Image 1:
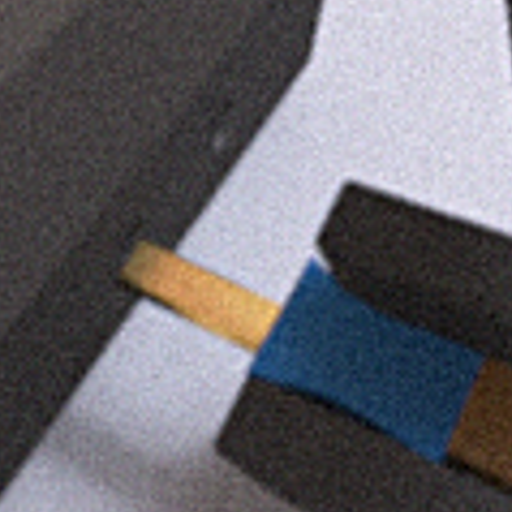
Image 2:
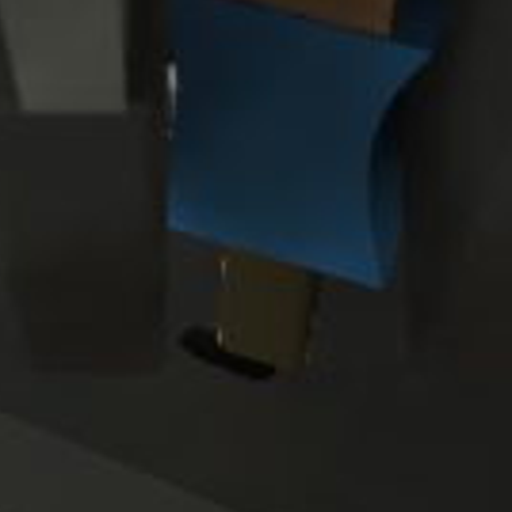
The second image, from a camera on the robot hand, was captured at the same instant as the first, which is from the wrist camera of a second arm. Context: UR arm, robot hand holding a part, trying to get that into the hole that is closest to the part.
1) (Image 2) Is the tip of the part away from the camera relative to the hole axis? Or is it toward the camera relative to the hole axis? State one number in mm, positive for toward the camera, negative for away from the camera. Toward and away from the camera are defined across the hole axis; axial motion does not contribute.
0.6

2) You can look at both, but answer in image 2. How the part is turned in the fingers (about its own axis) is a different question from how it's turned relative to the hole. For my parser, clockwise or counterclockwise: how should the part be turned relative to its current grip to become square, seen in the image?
counterclockwise

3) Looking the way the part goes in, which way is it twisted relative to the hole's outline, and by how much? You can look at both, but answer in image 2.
Counterclockwise, 6°

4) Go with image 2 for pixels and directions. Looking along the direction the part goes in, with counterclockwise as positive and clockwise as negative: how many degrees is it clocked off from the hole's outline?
6°
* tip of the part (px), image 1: (130, 262)
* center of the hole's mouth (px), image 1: (128, 240)
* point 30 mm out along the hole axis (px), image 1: (374, 358)
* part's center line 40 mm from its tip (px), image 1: (474, 431)
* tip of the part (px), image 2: (263, 349)
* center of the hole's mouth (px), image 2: (229, 352)
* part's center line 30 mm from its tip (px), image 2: (294, 56)
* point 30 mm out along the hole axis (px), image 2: (250, 66)
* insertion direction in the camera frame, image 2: [-0.01, 0.54, 0.84]
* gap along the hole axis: 1.8 mm
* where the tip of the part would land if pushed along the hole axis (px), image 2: (262, 362)
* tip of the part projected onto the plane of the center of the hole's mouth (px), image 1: (117, 255)
